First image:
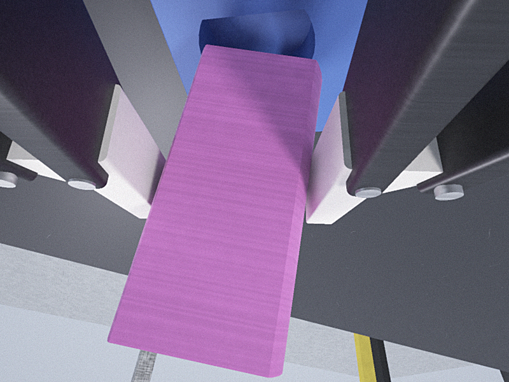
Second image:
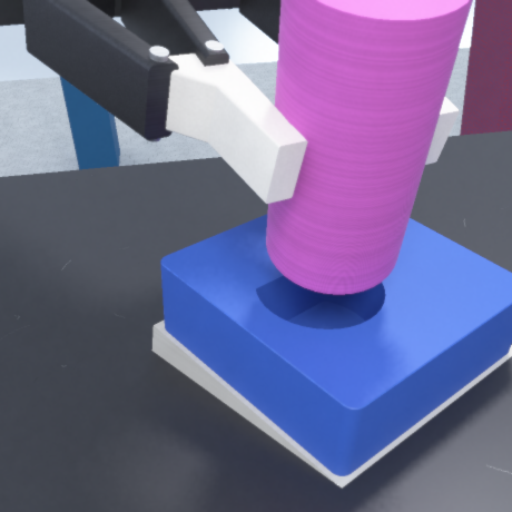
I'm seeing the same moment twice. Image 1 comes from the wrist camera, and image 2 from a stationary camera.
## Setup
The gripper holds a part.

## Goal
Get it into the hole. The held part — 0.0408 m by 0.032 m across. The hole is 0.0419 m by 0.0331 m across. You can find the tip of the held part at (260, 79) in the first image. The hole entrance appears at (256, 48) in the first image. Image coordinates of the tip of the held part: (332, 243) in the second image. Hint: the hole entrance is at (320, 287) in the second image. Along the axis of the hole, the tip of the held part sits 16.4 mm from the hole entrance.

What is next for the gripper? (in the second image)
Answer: Tilt the part's back end 13° to the far side, pivoting on its tip. Twist it 8° counterclockwise, as seen from its back end. Move the part 1.9 mm left and 1.0 mm to the near side. Then guide it straight in.
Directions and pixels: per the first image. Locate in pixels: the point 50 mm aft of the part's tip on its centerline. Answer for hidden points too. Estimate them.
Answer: (227, 221)
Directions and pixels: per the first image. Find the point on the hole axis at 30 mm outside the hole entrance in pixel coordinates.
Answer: (251, 106)
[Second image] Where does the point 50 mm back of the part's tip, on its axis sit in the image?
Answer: (356, 102)
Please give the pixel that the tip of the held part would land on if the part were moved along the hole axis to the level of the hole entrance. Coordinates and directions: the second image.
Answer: (326, 286)
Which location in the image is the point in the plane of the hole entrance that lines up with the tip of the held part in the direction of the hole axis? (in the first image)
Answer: (262, 50)
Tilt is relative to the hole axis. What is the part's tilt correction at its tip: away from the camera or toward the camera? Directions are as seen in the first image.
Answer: The tip needs 11° away from the camera.
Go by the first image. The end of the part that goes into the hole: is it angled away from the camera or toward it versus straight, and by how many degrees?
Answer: Toward the camera, 11°
